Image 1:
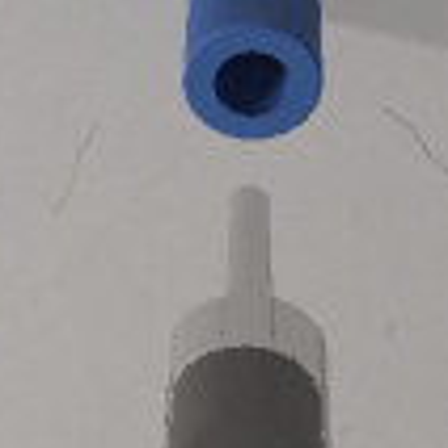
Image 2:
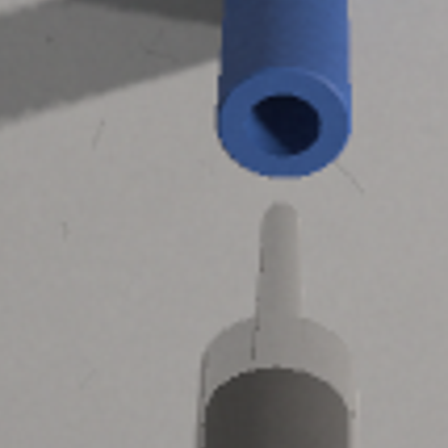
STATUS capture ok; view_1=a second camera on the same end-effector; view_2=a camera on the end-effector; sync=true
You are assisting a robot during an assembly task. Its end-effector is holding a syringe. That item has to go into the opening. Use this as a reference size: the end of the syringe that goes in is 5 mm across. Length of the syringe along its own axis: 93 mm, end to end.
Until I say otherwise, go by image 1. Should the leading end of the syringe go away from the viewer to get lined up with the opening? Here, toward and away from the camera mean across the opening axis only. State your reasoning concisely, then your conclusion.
Image 1: tip at (249, 201), opening at (252, 84)
Image 2: tip at (281, 218), opening at (283, 125)
Let g be the gap along the axis, d the offset away from image 1's camera, and s the offset to the right in image 1
s ≈ -0.1 mm
In image 1 it looks 12.0 mm out along the axis: 0.54 g + 0.84 d = 12.0
In image 2 it looks 9.7 mm out along the axis: 0.57 g - 0.82 d + 0.05 s = 9.7
Solving: g = 19.5 mm, d = 1.7 mm
Answer: No
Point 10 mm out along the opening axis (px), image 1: (251, 134)
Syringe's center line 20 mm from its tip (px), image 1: (247, 326)
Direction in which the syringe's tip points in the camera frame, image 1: [0.05, -0.61, 0.79]
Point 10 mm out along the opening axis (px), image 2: (282, 177)
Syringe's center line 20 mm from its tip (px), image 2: (278, 344)
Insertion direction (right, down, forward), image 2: [0.05, -0.61, 0.79]
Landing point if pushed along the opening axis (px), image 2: (283, 113)
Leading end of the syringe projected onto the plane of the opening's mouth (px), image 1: (251, 97)
